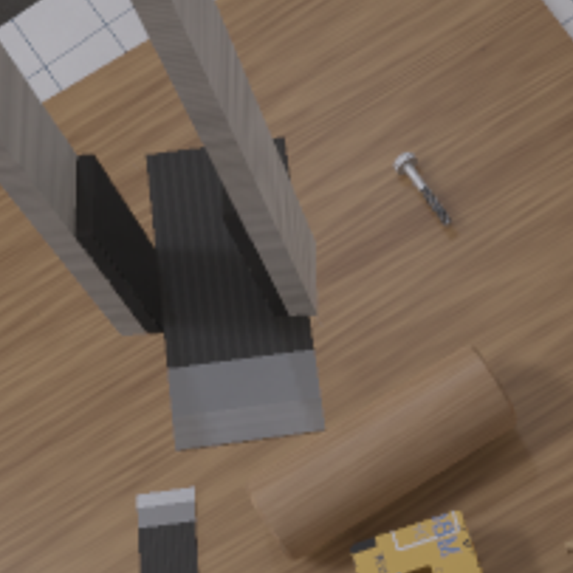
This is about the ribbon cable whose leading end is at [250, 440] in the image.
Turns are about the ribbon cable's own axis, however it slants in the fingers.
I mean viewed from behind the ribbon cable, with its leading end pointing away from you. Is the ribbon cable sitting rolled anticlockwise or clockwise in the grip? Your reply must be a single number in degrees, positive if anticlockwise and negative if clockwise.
8
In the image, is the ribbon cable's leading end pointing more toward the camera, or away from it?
toward
